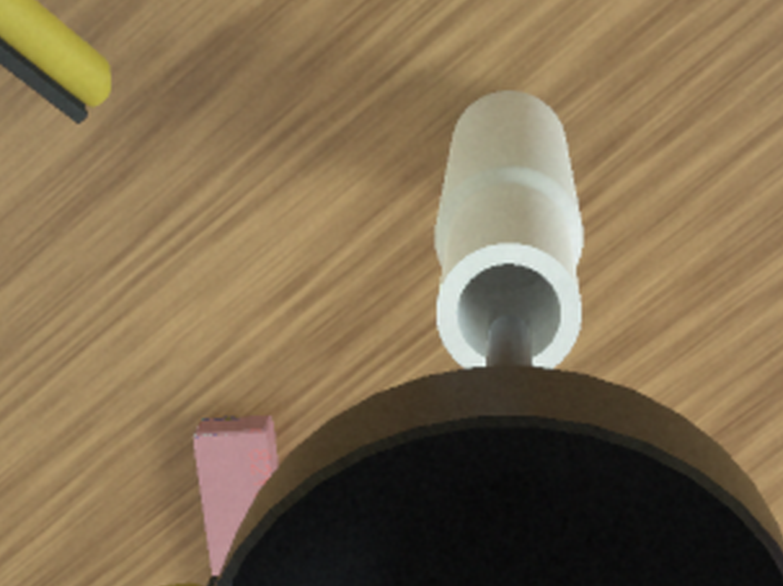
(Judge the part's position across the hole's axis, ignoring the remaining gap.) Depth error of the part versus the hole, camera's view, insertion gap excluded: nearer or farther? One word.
nearer
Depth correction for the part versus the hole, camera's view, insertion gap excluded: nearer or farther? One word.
farther
